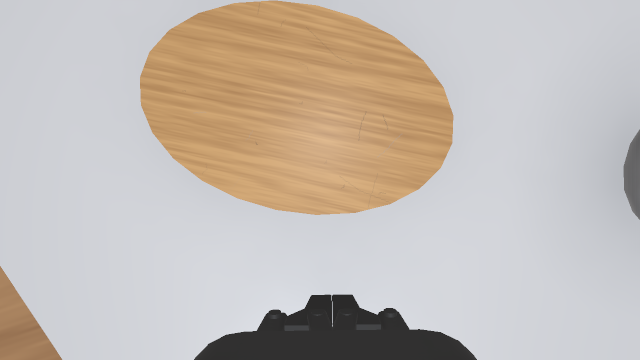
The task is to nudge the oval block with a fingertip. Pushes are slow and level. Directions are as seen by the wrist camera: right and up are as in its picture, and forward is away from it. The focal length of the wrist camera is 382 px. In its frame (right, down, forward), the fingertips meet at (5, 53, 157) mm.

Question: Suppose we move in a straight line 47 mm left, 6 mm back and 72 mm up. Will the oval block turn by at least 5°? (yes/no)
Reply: yes
